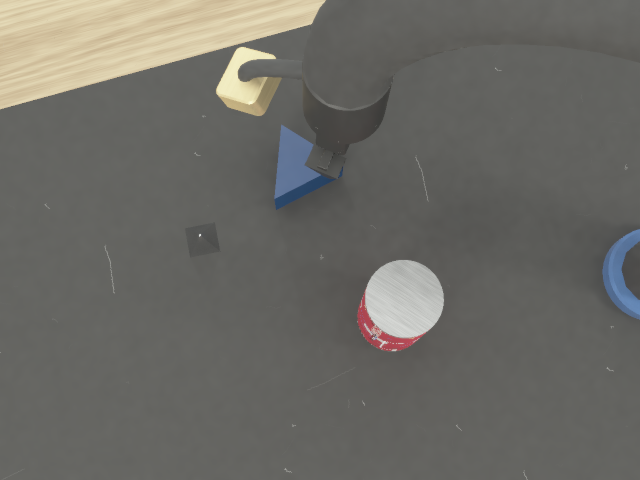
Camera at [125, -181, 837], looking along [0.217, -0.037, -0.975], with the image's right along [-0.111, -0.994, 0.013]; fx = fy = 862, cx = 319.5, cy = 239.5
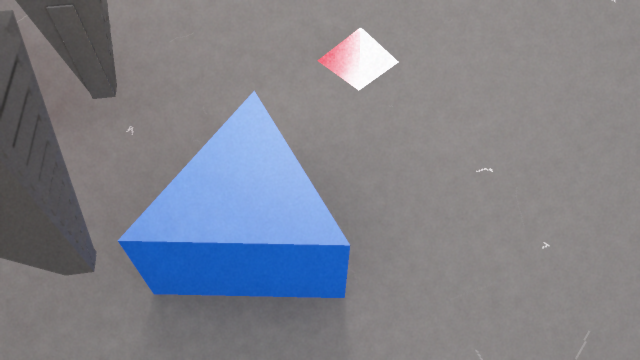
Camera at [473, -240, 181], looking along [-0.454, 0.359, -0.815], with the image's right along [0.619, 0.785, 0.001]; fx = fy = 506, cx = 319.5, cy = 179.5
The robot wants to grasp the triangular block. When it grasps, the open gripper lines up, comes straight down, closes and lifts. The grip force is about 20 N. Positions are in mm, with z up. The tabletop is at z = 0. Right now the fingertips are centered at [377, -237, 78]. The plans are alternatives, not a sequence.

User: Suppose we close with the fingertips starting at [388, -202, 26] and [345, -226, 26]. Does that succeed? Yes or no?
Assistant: No

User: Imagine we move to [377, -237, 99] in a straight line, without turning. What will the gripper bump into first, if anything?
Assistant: Nothing

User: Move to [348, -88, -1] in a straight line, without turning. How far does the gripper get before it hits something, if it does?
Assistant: About 79 mm

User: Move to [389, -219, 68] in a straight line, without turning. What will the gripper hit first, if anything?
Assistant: Nothing
